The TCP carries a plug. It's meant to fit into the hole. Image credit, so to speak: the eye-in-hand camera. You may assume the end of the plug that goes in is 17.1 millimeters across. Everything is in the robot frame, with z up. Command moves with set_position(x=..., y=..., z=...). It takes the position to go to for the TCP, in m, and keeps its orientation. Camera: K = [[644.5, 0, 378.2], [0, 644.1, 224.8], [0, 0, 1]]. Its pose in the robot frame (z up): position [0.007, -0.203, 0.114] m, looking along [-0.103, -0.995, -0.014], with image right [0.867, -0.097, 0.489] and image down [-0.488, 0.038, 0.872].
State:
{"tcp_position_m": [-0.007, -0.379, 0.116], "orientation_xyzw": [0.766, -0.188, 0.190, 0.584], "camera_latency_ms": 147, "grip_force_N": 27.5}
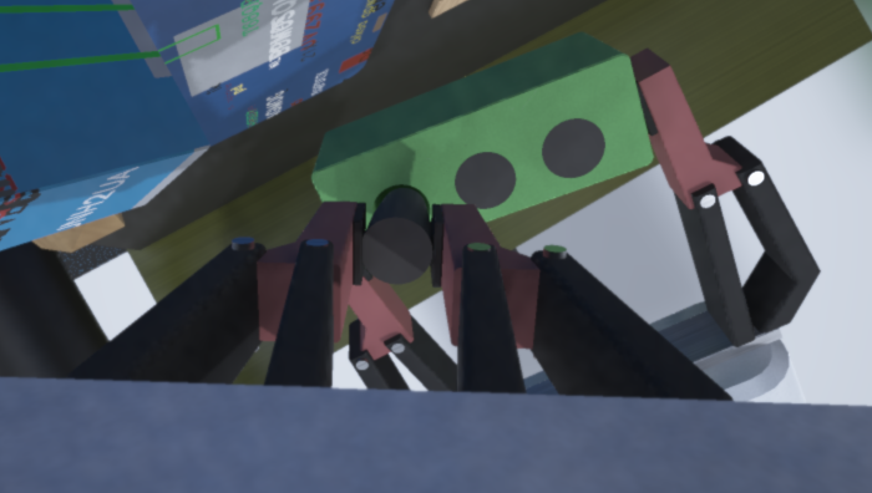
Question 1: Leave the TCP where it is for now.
set_position(x=-0.007, y=-0.379, z=0.116)
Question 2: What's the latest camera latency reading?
147 ms
